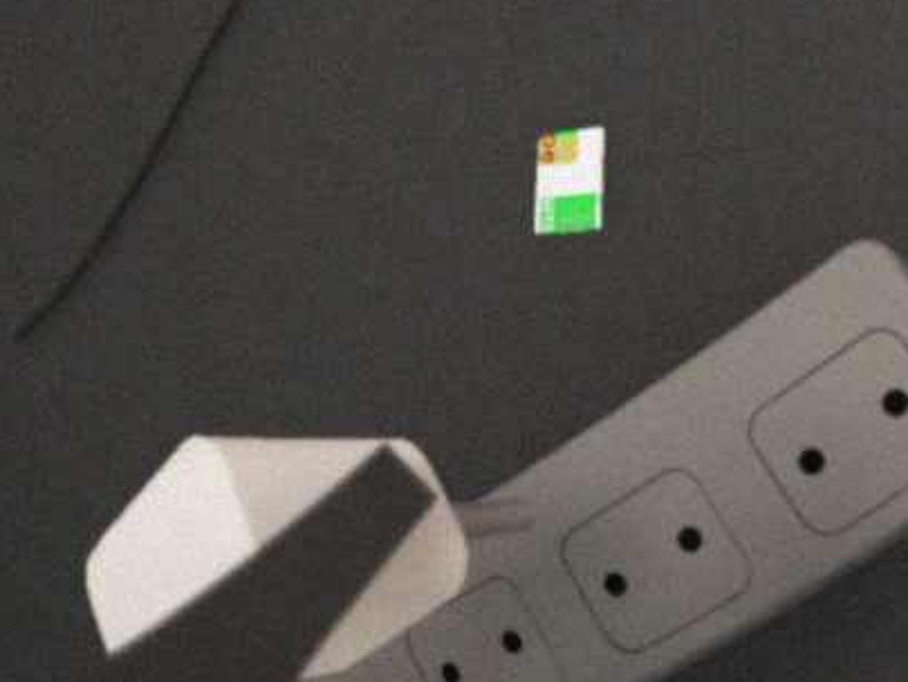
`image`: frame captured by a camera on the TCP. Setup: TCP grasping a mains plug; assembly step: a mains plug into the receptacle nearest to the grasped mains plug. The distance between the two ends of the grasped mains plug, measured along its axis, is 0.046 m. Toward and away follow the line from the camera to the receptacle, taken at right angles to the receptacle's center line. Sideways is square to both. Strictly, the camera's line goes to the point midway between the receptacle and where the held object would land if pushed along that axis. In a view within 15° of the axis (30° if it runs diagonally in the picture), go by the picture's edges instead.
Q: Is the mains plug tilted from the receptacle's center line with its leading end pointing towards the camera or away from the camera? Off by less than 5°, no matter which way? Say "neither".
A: Towards
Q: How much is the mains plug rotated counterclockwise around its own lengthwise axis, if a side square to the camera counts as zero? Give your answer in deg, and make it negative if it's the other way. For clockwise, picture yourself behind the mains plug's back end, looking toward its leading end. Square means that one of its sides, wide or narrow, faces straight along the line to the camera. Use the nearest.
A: 19
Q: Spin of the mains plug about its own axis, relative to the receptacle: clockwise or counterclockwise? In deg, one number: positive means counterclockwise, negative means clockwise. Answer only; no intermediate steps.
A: 1
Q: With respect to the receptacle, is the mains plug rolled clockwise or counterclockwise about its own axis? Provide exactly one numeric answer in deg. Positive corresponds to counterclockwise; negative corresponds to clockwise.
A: 1
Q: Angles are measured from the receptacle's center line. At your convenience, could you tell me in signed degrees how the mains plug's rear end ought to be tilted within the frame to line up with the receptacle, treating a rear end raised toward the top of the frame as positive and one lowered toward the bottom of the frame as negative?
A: +4°
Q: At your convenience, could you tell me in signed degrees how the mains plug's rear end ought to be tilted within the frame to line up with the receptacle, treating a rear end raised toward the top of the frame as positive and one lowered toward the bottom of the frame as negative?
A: +4°
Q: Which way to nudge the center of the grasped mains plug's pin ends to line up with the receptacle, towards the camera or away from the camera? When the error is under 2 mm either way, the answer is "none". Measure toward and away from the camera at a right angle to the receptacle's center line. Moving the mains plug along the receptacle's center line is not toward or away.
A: Away
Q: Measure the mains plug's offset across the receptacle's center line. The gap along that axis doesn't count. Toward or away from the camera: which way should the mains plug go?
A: Away from the camera
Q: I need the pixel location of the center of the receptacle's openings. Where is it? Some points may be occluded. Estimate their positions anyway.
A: (651, 562)
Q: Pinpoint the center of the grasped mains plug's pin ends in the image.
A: (481, 546)
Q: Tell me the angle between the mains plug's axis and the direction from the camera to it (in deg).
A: 47
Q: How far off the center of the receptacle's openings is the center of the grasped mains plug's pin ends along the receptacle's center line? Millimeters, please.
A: 71.8 mm
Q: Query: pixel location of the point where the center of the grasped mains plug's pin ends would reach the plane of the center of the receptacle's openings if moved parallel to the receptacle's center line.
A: (715, 523)
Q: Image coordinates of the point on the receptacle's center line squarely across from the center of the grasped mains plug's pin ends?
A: (399, 594)
